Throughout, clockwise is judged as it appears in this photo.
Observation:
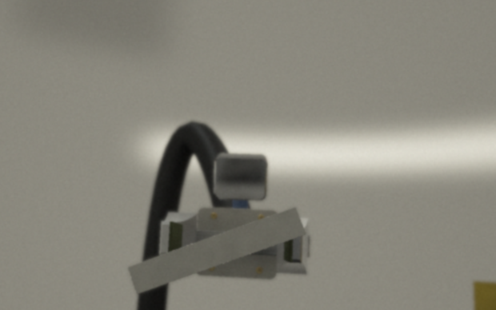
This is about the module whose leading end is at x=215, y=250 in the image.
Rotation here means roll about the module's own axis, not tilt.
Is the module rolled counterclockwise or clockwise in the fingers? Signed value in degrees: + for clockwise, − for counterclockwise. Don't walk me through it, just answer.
-22
